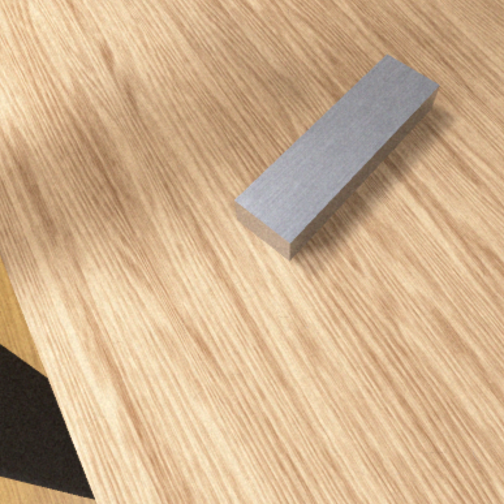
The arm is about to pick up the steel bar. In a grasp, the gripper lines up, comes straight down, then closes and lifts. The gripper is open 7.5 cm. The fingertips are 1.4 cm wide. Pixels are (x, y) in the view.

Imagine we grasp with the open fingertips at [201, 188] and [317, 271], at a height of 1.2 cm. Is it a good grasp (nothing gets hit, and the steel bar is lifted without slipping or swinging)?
No
